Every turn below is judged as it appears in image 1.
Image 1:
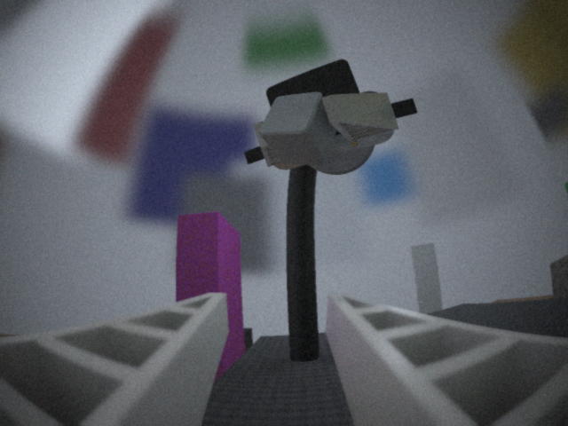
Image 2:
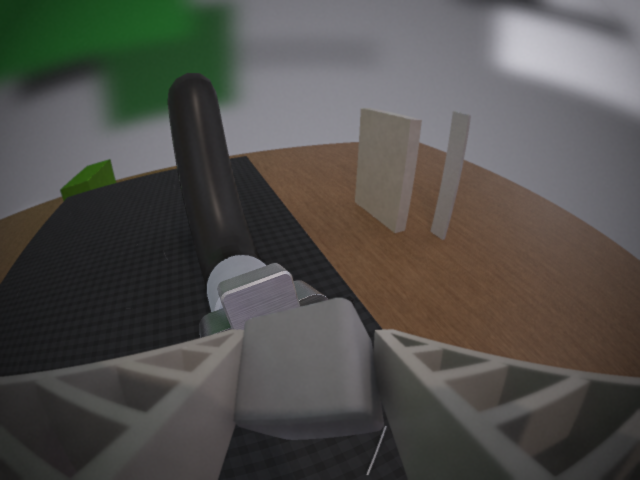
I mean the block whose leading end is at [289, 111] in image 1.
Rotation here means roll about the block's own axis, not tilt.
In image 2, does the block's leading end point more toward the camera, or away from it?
away
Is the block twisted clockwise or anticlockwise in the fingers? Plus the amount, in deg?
clockwise, 22°
